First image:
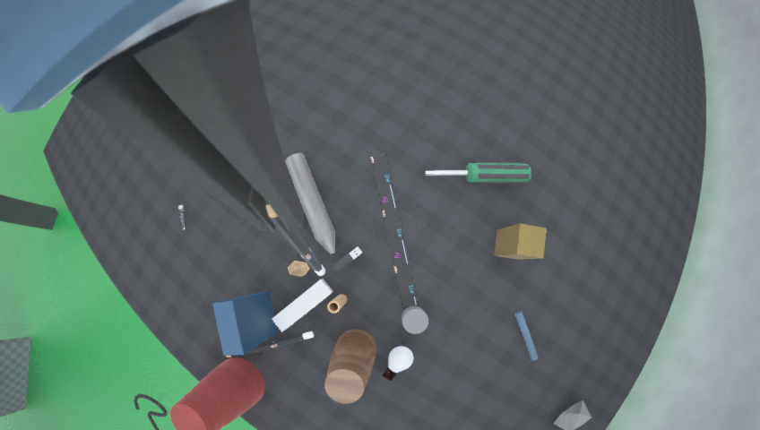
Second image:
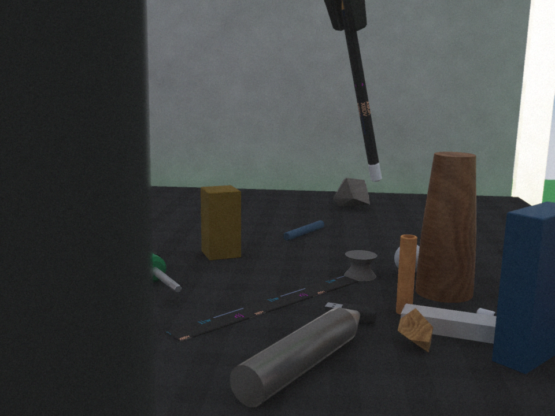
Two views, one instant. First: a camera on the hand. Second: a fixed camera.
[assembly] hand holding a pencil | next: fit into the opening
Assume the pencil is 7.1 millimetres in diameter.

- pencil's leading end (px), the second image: (376, 180)
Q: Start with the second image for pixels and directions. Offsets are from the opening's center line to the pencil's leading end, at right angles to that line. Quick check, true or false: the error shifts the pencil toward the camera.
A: True
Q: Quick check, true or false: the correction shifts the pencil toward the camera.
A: False
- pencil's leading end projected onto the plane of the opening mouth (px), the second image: (373, 243)
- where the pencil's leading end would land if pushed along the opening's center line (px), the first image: (330, 269)
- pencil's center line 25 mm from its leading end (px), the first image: (314, 262)
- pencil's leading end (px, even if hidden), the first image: (321, 271)
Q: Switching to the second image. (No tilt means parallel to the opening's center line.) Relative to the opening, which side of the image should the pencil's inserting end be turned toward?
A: Left
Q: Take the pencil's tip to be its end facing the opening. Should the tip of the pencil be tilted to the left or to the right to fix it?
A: The tip should be tilted to the left.
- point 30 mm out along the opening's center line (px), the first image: (327, 312)
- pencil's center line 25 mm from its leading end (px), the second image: (370, 143)
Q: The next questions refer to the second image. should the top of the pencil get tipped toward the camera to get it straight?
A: no
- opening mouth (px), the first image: (333, 307)
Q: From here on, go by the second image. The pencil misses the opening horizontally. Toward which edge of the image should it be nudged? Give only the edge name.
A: right
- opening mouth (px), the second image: (408, 236)
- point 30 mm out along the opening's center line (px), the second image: (411, 194)
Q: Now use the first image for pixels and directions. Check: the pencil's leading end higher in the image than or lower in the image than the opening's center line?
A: higher
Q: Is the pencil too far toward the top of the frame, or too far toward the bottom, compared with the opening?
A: Too far toward the top
